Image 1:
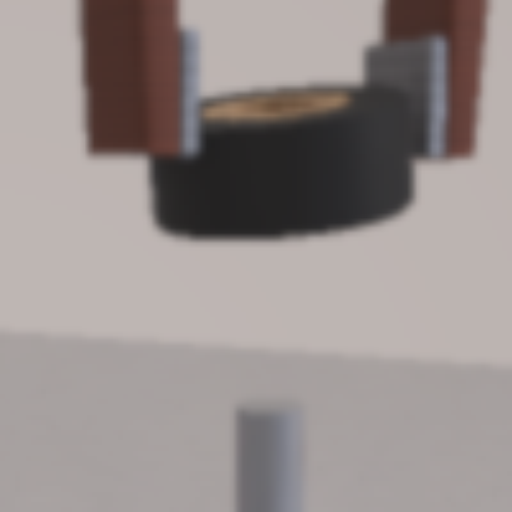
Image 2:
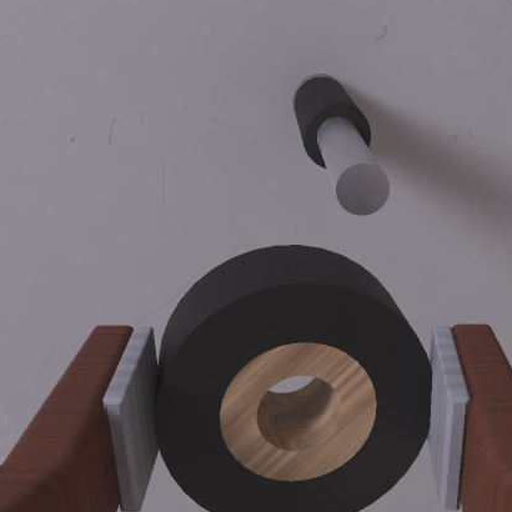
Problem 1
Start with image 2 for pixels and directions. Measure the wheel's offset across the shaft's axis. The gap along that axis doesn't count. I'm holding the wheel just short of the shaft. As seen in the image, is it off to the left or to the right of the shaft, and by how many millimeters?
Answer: To the left, 16 mm
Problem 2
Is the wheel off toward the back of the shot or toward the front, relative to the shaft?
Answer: Toward the back
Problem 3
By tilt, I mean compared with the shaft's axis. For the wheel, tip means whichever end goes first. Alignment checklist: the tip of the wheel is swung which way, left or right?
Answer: left
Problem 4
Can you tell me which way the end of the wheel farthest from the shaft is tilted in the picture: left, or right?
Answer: Right
